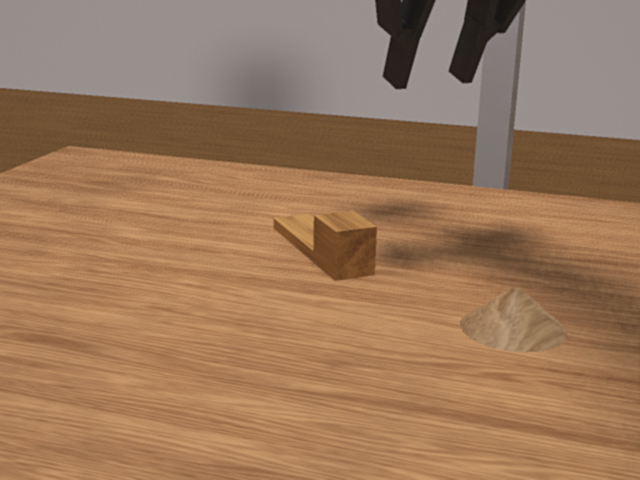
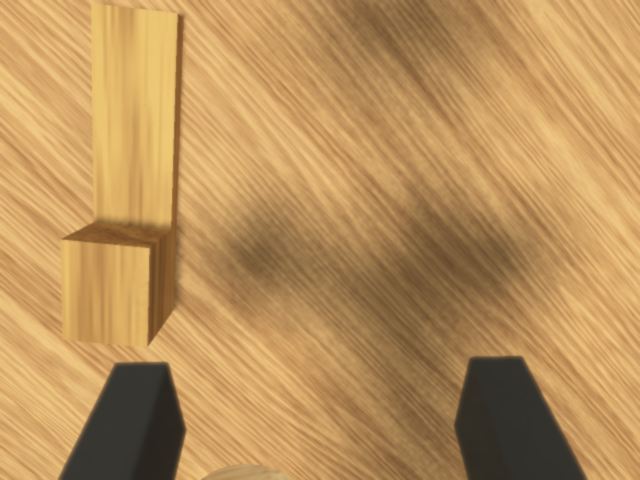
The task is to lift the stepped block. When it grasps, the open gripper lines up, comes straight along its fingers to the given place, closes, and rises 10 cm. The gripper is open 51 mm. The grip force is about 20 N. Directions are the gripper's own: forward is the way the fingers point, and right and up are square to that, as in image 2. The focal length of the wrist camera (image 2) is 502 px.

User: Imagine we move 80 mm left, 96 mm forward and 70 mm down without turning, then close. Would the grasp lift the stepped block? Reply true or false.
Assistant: true

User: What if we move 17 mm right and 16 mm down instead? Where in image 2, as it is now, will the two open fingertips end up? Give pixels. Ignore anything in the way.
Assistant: (280, 450) and (536, 446)

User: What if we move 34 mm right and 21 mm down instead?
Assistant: (360, 462) and (609, 458)
